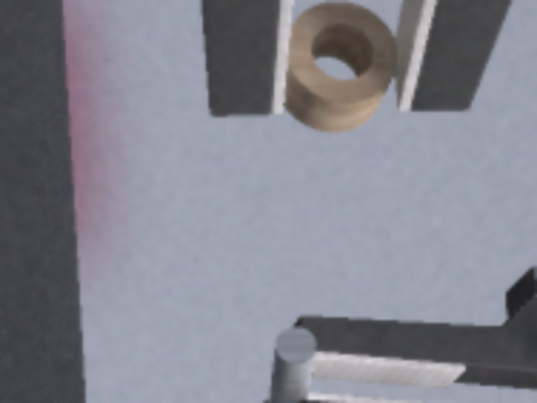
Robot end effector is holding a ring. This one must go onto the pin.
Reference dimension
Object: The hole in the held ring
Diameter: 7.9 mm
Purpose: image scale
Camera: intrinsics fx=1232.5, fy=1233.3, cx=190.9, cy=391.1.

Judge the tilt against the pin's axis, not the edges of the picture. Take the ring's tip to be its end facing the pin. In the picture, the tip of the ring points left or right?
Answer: left

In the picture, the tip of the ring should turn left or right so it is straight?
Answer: right

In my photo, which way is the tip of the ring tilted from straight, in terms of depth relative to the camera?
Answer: Away from the camera

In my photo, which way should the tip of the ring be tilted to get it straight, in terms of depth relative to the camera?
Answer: Toward the camera

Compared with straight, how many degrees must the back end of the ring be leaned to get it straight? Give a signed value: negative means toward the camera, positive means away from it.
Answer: +7°

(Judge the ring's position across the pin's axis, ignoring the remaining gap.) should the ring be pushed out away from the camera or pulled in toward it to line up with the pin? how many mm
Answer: pulled in toward the camera, 4 mm
